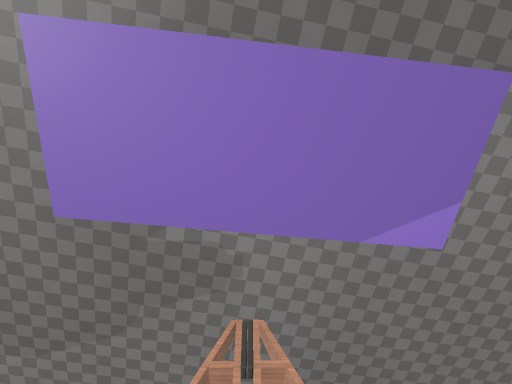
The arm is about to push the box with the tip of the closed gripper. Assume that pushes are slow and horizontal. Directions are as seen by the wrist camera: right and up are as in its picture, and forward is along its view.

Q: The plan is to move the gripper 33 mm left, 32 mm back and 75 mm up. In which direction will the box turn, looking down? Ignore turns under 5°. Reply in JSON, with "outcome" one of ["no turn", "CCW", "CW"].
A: {"outcome": "CW"}

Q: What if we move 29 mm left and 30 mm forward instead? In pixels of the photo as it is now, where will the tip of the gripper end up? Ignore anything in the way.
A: (180, 292)

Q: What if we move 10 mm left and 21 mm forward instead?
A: (223, 300)

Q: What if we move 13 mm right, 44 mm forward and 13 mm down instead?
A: (278, 310)
